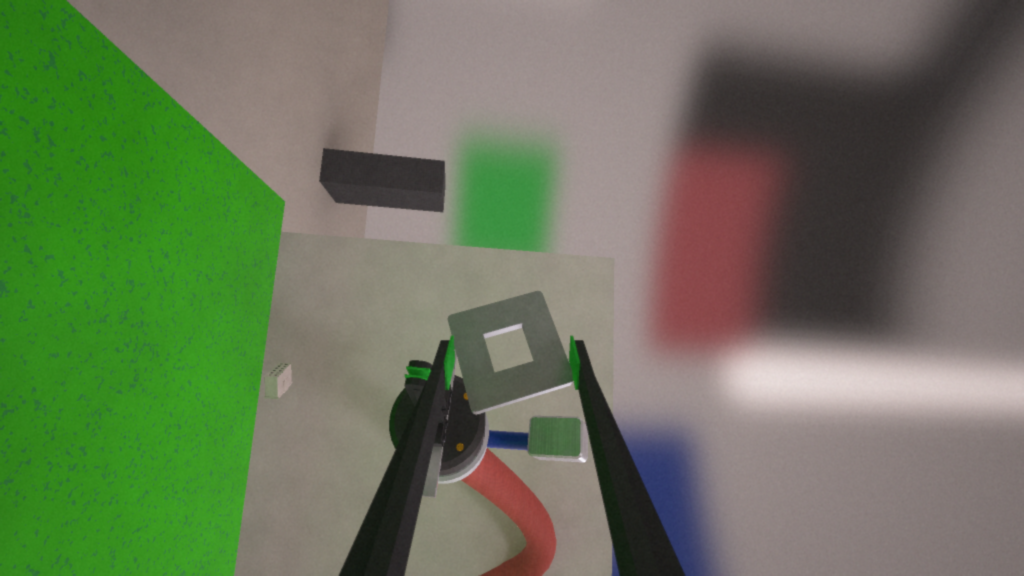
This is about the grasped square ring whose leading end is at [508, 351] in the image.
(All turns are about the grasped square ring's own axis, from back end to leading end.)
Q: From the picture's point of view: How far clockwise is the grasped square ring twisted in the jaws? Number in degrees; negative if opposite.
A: -17
